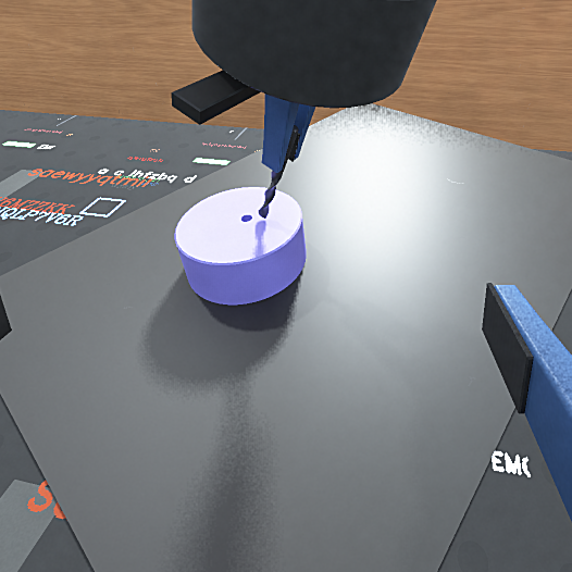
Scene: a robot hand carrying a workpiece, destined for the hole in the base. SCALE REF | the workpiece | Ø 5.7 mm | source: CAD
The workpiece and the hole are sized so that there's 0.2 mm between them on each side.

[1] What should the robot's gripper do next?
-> Tilt the workpiece's top 20° left and 13° farther from the camera, pivoting on its lower end. Move the workpiece 8.5 mm left and 3.0 mm farther from the camera. Then push it straight in.
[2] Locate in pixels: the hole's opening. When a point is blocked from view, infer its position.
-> (246, 218)
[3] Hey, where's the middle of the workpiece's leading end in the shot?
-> (262, 215)
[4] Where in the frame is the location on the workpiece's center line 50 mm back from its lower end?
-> (286, 145)
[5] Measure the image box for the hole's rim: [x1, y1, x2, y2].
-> [241, 214, 252, 221]
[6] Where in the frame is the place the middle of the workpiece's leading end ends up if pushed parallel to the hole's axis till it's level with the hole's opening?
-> (262, 218)
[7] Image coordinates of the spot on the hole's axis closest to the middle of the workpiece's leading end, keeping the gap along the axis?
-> (245, 215)
